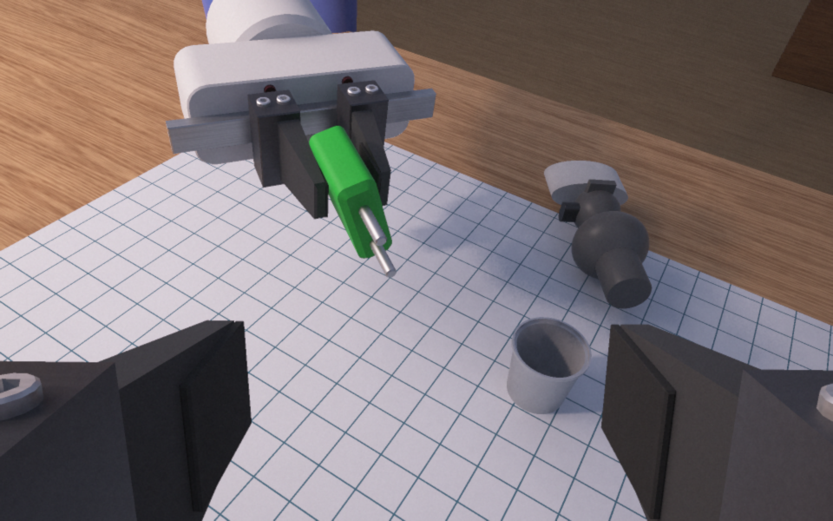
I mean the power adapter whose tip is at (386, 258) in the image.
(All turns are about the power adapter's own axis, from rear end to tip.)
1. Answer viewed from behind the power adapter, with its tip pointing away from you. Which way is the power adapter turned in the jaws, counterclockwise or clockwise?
Clockwise
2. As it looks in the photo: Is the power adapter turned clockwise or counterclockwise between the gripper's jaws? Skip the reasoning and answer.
Counterclockwise
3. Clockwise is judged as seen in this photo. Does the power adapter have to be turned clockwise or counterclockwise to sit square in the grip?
Clockwise
